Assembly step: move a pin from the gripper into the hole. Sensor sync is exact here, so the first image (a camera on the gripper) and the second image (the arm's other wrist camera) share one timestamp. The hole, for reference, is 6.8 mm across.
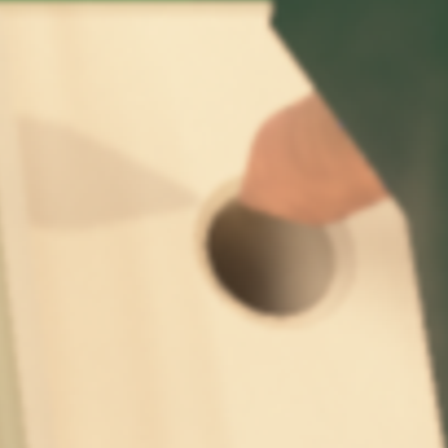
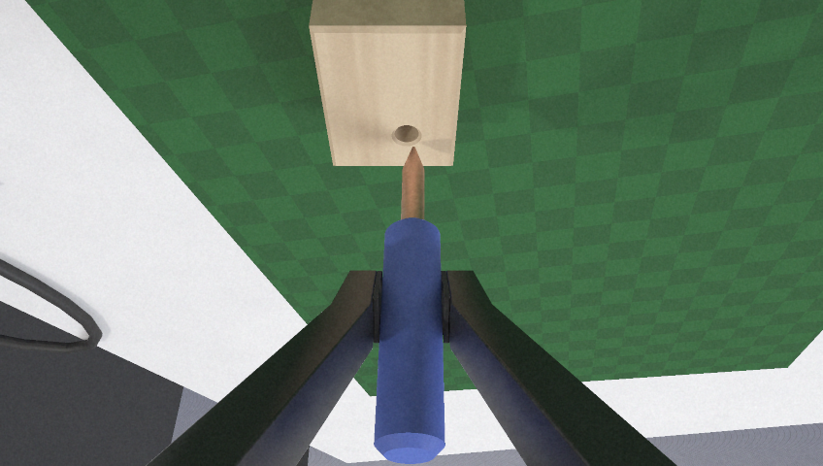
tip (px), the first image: [246, 197]
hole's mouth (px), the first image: [275, 249]
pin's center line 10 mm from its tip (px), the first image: [318, 161]
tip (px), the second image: [413, 147]
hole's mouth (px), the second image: [406, 135]
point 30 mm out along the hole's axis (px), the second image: [406, 224]
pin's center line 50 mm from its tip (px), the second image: [411, 299]
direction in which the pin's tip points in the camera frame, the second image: [0.01, -0.78, 0.63]
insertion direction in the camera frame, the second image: [0.00, -0.83, 0.55]
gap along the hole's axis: 2.4 mm
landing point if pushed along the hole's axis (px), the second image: [413, 141]
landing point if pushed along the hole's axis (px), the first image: [231, 209]

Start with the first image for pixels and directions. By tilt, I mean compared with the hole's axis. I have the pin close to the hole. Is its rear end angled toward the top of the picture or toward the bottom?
Bottom

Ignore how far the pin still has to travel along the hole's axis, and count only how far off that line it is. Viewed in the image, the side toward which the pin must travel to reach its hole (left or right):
Right

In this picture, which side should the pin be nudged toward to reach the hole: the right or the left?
It should be nudged toward the right.

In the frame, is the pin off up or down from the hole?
up

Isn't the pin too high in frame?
Yes

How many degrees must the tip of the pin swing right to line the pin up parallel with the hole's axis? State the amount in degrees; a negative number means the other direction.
+1
